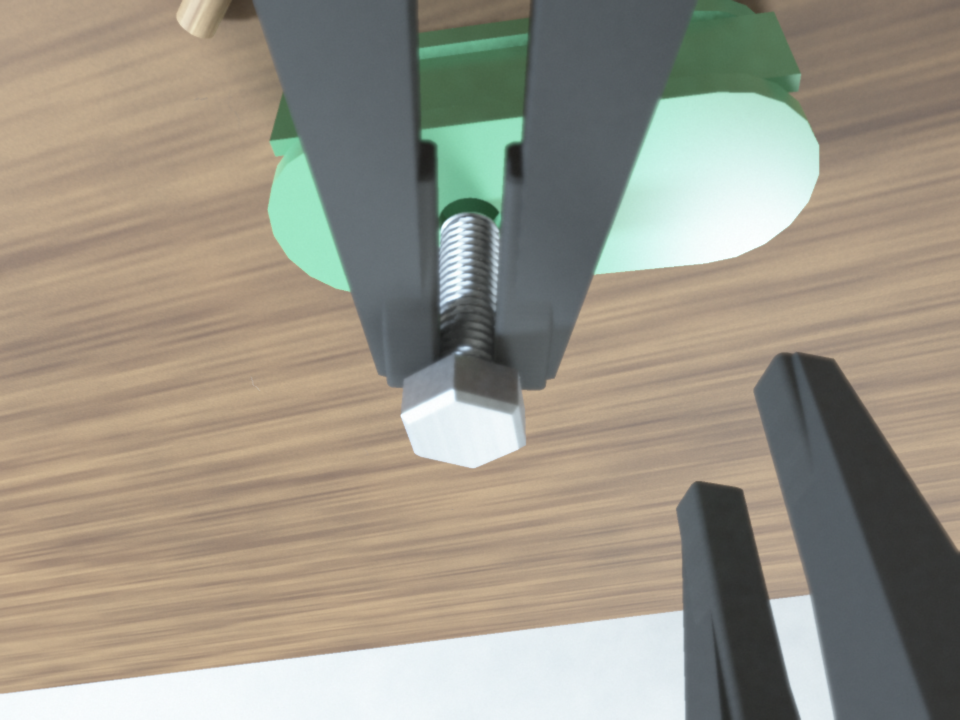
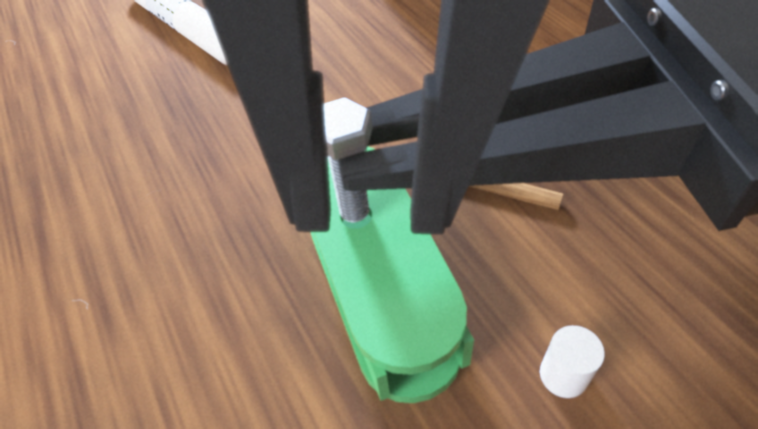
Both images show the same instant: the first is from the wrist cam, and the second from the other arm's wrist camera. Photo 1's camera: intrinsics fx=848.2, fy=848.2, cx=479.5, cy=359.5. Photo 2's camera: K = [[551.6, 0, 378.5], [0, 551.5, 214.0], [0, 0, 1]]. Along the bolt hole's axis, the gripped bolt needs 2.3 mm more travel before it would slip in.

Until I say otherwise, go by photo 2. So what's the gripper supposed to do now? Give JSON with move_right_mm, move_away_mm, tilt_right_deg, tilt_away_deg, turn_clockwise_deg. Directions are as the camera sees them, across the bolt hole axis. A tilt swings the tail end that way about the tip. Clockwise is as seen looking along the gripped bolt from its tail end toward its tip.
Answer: {"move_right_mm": 0.2, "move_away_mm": 0.0, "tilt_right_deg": 0, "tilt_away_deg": 0, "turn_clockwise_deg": 0}
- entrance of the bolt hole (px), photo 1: [470, 223]
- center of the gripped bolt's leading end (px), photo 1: [470, 233]
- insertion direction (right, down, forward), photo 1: [0.01, -0.77, 0.64]
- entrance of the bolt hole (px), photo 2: [356, 215]
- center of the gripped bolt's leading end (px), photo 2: [354, 211]
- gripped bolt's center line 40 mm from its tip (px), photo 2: [338, 119]
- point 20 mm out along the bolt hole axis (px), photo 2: [349, 174]
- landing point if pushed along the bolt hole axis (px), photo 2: [355, 215]
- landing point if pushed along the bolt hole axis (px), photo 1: [470, 224]
